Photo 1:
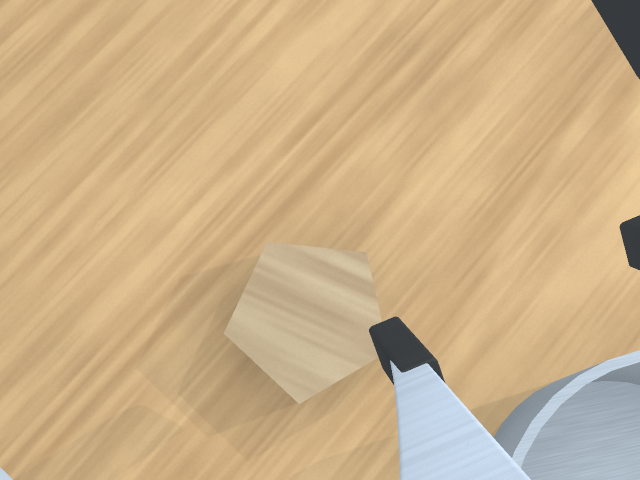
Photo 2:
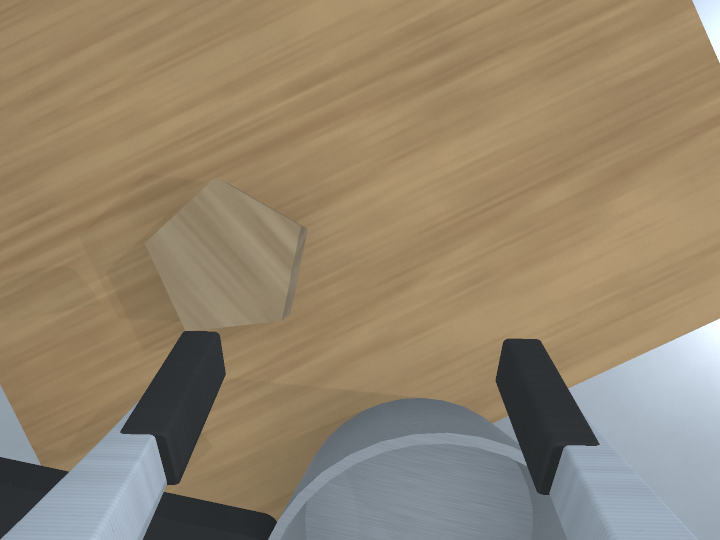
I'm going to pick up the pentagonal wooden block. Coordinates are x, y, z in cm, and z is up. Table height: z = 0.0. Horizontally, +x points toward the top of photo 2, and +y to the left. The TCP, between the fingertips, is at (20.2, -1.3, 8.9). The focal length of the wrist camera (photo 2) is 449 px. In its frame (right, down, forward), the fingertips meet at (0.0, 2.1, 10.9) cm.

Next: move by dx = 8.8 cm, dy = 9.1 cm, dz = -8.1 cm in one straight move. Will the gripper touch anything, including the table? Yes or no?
No
